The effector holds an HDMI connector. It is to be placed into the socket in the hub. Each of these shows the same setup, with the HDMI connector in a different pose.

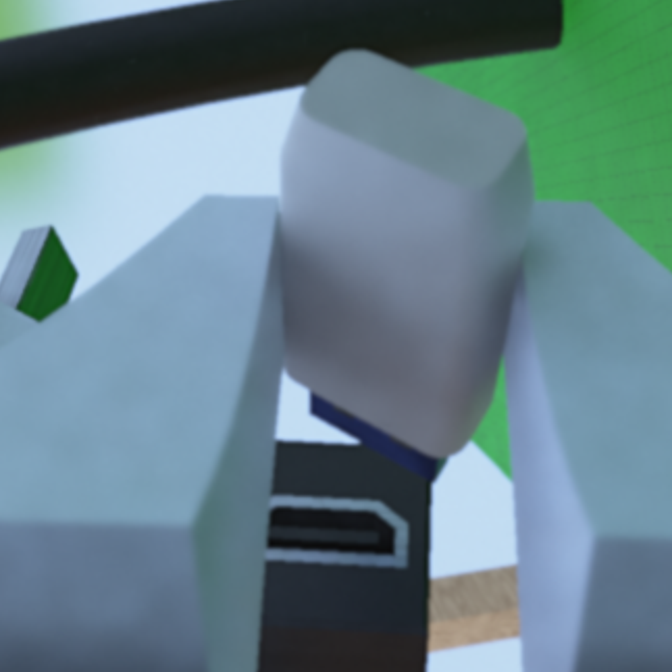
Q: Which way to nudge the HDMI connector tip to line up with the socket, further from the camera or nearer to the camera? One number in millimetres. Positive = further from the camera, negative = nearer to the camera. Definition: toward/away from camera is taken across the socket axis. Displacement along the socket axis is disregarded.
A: -1.5
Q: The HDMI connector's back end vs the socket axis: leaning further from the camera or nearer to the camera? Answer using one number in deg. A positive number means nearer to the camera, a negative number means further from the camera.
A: 11

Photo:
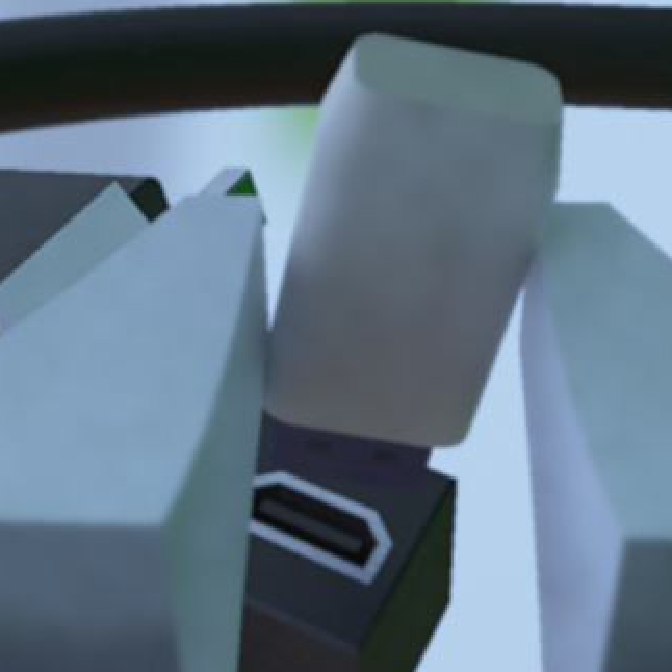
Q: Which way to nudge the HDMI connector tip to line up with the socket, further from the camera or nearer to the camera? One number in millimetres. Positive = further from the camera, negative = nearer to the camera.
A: 2.1
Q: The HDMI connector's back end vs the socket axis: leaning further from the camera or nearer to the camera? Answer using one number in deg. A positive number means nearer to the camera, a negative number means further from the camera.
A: 0

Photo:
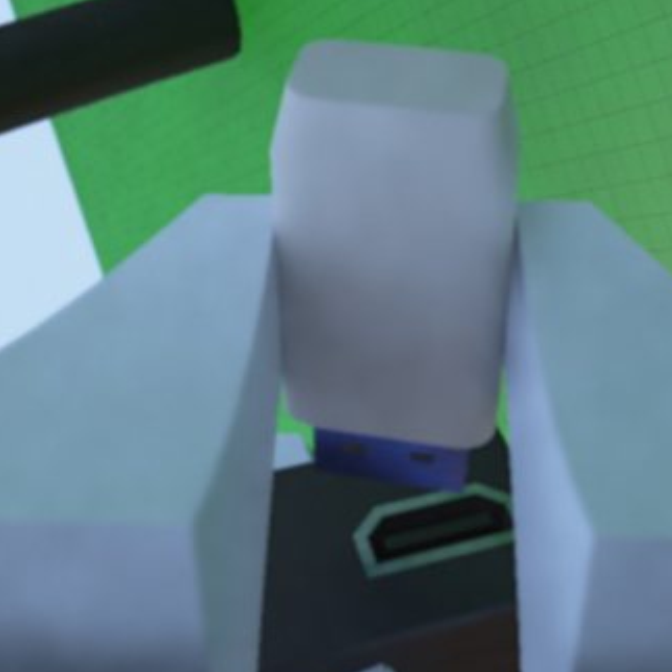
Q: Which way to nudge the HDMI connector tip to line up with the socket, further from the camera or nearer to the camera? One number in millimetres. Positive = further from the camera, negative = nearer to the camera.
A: 1.9
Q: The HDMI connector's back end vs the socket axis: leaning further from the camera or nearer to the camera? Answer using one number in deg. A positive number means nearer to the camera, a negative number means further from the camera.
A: 1

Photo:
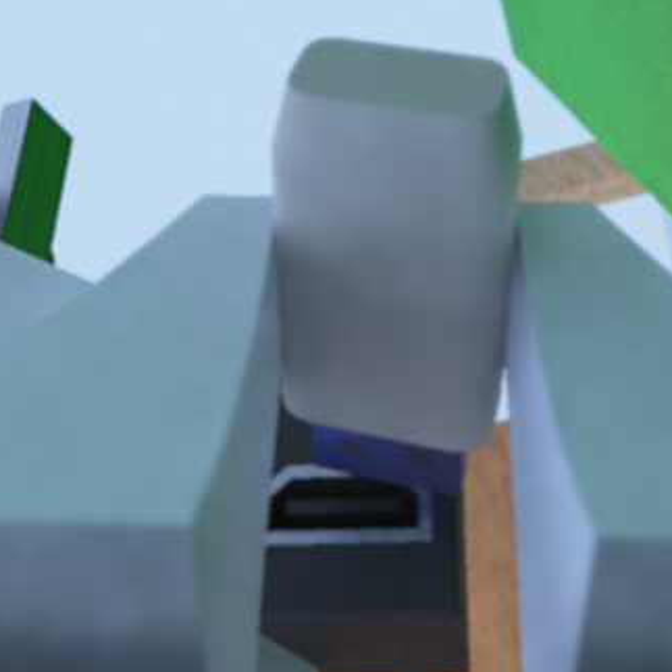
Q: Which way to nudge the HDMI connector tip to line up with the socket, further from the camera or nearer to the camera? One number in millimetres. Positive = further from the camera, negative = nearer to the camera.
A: -0.2
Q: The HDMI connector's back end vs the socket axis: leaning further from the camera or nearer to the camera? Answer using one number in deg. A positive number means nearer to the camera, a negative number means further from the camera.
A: -16
